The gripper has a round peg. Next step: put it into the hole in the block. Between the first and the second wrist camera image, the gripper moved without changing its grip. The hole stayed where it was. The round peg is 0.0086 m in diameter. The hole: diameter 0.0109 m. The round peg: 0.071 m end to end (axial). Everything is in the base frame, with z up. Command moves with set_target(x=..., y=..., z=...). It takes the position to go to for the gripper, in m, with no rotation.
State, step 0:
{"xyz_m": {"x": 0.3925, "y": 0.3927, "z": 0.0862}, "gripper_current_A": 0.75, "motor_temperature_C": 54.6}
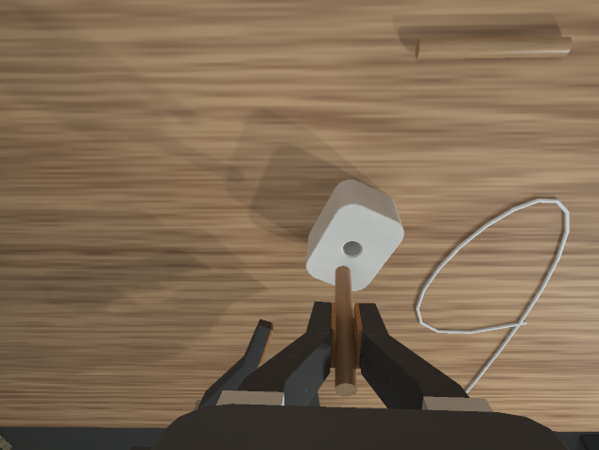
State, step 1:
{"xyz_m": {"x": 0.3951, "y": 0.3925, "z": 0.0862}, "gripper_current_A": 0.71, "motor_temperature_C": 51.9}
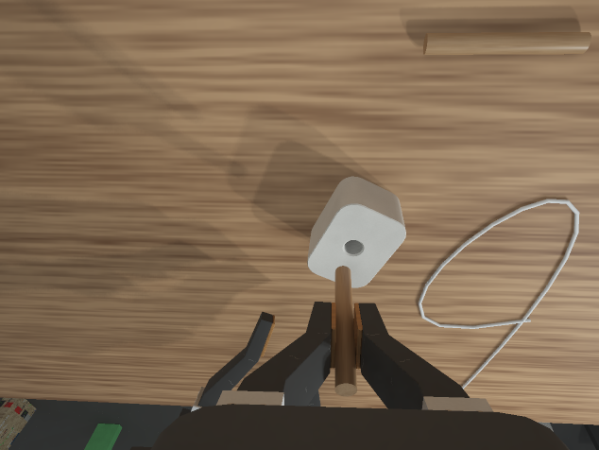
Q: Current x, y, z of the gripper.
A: {"x": 0.3951, "y": 0.3925, "z": 0.0862}
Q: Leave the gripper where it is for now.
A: set_target(x=0.3951, y=0.3925, z=0.0862)
